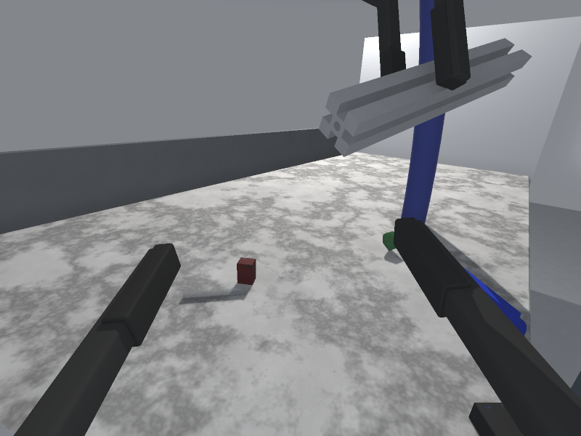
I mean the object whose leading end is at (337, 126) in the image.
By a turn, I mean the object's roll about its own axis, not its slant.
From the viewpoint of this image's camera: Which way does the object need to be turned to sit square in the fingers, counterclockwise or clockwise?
Clockwise
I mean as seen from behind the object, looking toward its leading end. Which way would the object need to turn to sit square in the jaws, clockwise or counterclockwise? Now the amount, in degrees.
Counterclockwise, 28°
